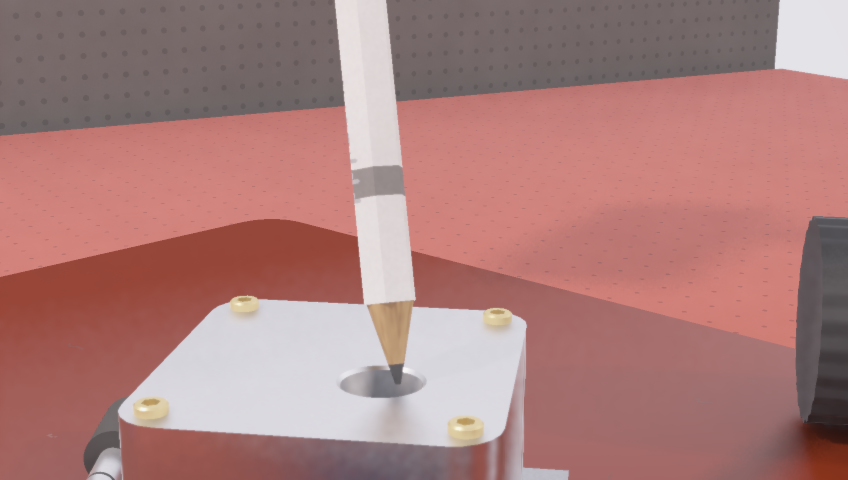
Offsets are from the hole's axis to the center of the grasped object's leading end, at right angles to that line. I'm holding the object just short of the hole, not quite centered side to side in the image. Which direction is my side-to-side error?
Rightward.
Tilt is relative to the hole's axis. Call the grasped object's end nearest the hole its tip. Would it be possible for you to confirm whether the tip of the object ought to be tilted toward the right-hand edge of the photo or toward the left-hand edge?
It ought to be tilted toward the left-hand edge.
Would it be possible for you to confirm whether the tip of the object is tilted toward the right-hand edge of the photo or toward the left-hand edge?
It is tilted toward the right-hand edge.
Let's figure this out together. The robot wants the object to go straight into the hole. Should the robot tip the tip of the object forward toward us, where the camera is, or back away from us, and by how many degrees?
Back away from us, 18 degrees.
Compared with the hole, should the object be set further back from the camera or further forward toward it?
Further back
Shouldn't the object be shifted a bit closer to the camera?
No
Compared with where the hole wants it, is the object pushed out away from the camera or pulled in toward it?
Pulled in
